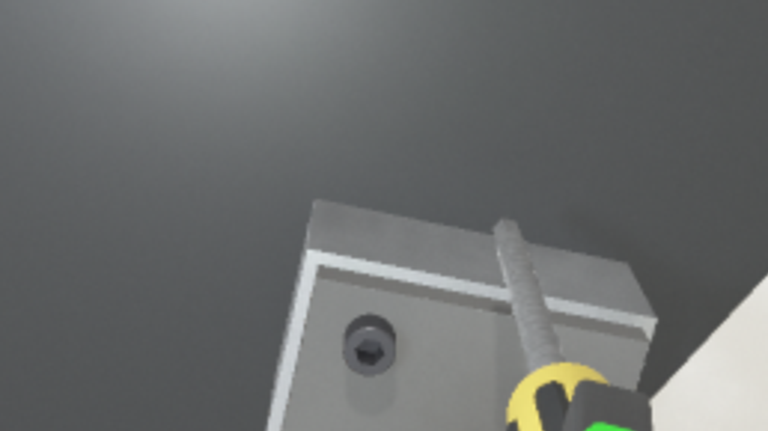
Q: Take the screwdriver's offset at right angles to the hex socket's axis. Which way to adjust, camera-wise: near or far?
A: Far.

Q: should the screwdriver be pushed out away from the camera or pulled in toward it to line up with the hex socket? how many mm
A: pushed out away from the camera, 24.1 mm

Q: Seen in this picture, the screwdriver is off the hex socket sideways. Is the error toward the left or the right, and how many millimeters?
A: Toward the right, 31.6 mm

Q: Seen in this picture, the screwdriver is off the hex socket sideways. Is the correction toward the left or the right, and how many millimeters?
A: Toward the left, 31.6 mm

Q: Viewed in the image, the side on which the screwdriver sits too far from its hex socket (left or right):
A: Right
